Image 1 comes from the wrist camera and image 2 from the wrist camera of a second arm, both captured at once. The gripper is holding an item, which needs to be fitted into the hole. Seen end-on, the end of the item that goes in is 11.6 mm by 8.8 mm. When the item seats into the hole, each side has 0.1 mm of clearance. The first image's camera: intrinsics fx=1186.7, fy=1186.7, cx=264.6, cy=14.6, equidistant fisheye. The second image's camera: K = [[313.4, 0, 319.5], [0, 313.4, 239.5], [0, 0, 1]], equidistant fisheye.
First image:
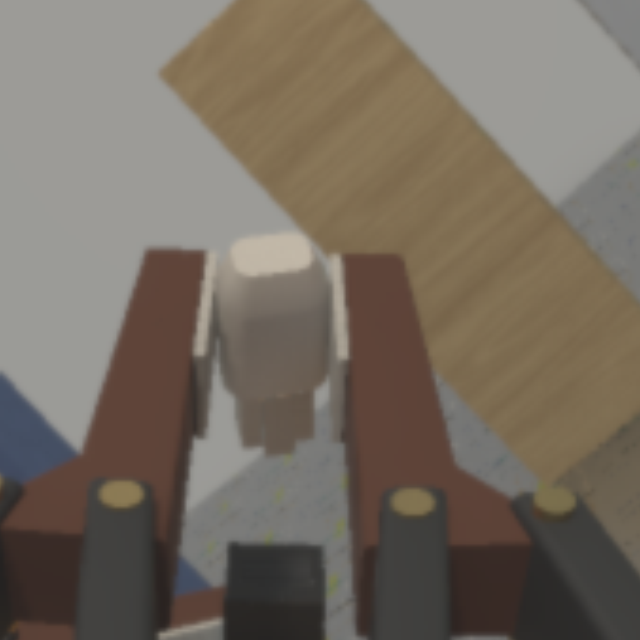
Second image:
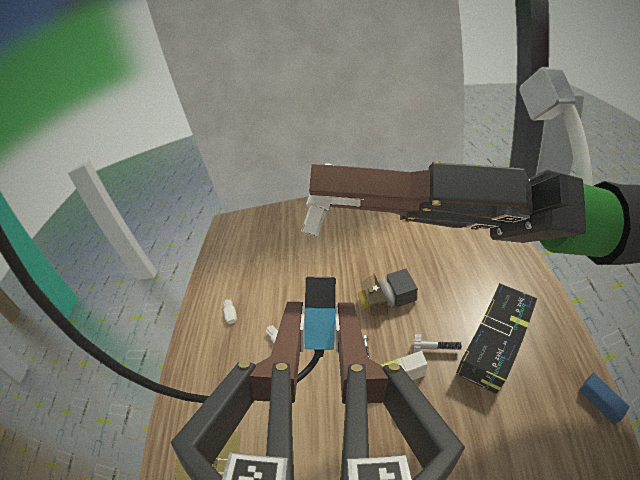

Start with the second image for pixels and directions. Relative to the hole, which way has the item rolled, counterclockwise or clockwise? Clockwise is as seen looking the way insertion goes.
Counterclockwise
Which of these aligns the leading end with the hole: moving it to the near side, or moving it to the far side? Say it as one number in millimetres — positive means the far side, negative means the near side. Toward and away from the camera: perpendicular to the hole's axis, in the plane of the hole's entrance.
0.7
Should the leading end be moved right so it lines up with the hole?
Yes
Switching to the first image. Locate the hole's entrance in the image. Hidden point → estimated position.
(275, 571)
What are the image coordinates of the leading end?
(274, 430)
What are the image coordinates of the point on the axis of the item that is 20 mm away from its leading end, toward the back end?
(273, 348)
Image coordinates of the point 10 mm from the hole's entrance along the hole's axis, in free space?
(277, 525)
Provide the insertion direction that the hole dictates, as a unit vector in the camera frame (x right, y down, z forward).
[-0.02, 0.97, 0.23]
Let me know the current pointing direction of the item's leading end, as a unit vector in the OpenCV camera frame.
[0.01, 0.85, 0.52]
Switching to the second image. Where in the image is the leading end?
(307, 233)
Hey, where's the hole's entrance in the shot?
(320, 277)
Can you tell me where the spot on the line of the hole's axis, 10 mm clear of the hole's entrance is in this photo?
(321, 258)
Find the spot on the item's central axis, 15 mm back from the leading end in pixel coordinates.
(316, 207)
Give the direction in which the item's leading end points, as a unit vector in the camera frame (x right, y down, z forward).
[-0.33, 0.94, -0.04]
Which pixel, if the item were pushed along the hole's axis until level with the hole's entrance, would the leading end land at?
(306, 276)
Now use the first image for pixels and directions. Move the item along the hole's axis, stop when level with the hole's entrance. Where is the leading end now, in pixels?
(270, 542)
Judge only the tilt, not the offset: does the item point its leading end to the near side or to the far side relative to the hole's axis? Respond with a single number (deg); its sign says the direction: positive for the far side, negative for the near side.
18.0
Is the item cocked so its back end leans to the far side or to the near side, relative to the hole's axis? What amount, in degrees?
18.0° to the near side
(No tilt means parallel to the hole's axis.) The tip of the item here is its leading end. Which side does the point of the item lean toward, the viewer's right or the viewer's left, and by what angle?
The viewer's right, 1.5°
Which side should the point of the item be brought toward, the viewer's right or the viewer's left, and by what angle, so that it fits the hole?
The viewer's left, 1.5°
